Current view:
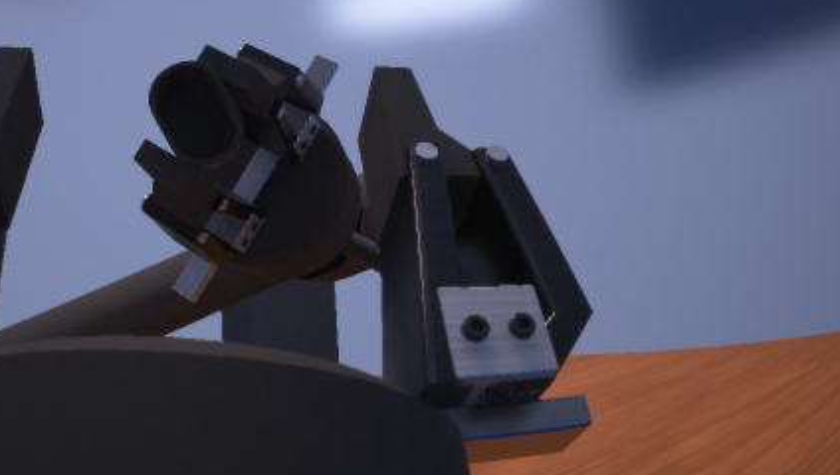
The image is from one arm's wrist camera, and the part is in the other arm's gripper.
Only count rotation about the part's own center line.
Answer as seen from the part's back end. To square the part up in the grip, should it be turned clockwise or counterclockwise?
clockwise
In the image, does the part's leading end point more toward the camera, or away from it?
toward
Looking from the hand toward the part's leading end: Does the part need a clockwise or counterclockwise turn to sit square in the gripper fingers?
clockwise
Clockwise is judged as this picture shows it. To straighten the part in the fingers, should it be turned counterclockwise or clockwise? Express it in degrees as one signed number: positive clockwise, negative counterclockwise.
-28
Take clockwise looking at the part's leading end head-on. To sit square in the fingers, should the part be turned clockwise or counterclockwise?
counterclockwise
